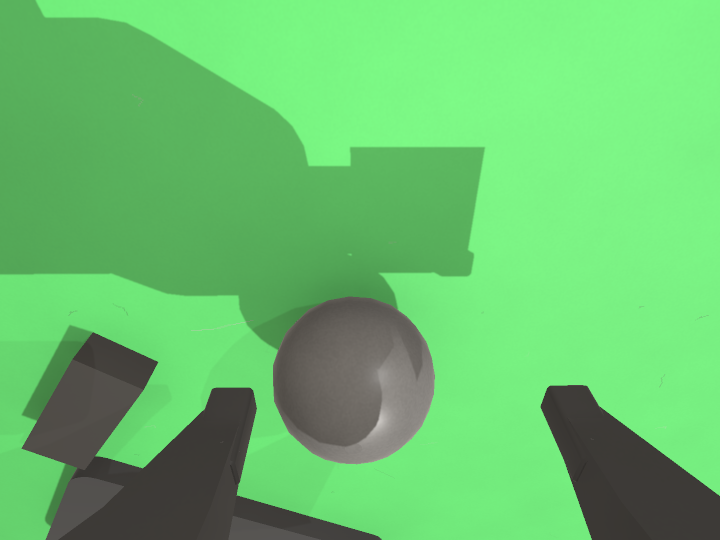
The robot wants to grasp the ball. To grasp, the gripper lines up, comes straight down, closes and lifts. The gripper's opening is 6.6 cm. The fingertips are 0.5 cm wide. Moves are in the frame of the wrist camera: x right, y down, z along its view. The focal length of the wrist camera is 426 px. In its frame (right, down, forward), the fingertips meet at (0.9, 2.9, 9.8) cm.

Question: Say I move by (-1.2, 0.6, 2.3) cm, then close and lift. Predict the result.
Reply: It's held firmly, and lifts cleanly.

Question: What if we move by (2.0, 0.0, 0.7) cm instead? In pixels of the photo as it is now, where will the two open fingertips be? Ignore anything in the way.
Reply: (343, 389) and (610, 387)

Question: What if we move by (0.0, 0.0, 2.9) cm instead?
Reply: (279, 369) and (501, 367)
